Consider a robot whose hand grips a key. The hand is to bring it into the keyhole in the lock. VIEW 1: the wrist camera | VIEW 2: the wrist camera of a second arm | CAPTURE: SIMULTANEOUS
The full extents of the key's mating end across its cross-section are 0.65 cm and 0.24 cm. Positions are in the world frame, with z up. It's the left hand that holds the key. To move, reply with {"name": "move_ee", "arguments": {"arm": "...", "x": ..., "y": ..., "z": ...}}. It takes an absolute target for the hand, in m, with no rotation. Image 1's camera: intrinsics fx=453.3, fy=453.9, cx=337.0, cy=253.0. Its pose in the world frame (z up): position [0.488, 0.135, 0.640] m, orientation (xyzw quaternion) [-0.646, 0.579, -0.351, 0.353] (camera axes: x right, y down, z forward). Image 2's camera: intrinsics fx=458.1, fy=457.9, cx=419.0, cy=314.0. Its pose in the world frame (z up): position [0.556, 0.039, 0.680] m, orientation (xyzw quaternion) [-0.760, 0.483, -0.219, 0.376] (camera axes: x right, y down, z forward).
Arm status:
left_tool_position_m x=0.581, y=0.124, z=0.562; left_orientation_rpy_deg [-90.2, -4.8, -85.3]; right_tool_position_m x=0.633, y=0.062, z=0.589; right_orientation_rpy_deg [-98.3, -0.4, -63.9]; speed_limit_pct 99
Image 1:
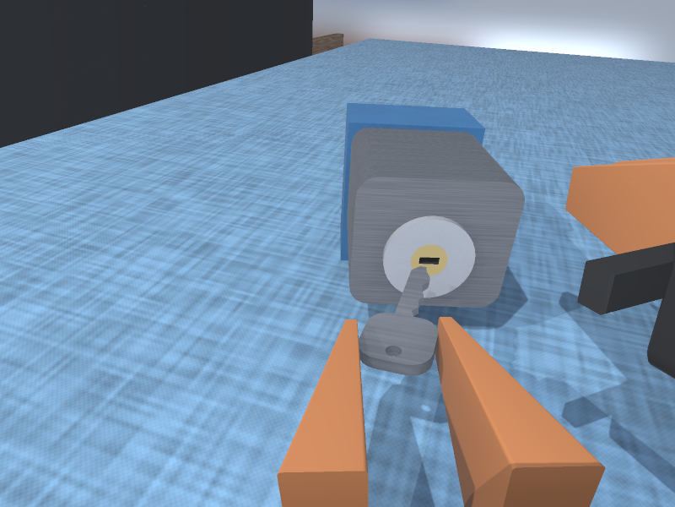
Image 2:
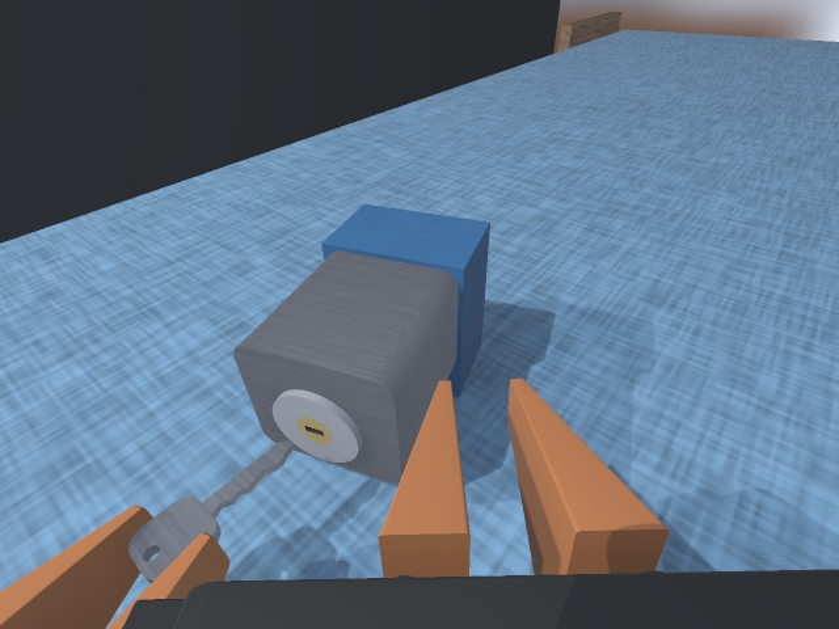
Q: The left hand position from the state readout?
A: x=0.581, y=0.124, z=0.562
